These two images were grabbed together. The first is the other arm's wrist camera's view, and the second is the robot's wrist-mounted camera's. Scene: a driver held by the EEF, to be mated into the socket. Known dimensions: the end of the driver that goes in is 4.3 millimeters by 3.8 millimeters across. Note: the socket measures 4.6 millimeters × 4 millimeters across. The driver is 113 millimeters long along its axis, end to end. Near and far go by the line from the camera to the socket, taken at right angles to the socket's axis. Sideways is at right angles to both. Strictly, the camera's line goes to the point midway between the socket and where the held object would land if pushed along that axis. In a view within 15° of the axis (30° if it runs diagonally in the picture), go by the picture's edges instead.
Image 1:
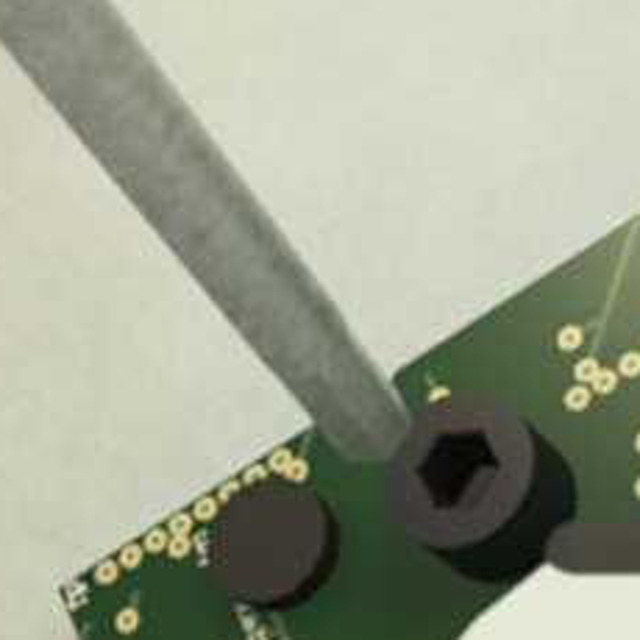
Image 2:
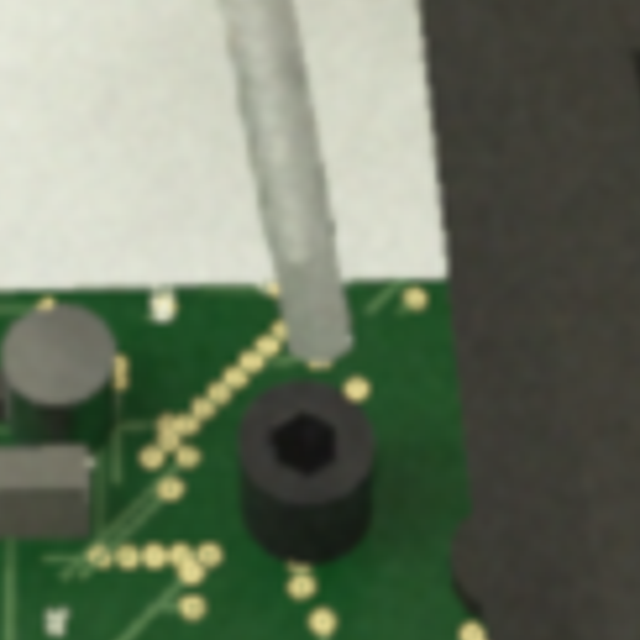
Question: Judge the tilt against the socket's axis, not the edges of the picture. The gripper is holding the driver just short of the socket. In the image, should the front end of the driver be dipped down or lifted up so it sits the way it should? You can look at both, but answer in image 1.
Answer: up
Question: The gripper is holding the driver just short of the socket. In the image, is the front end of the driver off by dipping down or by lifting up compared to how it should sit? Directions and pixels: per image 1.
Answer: down
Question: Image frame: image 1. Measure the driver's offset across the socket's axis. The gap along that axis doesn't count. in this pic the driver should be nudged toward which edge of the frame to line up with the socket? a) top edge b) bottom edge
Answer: a
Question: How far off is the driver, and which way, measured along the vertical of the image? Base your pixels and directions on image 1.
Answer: 1.1 mm toward the bottom
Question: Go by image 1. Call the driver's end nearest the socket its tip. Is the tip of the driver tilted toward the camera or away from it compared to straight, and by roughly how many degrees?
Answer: Away from the camera, 2°
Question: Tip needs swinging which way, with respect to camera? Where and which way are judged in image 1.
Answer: Toward the camera.
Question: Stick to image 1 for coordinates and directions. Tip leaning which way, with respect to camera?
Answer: Away from the camera.
